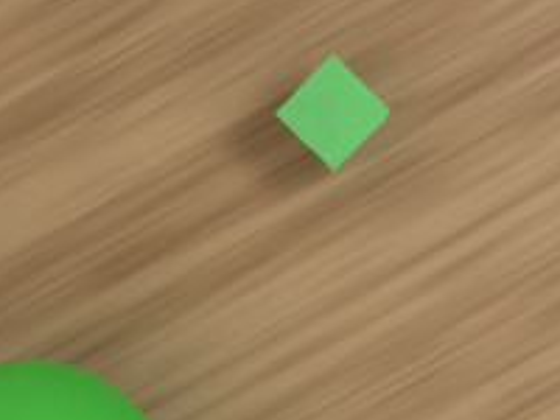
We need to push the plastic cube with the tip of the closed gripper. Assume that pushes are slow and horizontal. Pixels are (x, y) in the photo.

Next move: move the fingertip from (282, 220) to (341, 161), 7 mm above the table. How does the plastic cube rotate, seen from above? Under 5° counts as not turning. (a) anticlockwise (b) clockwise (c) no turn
a
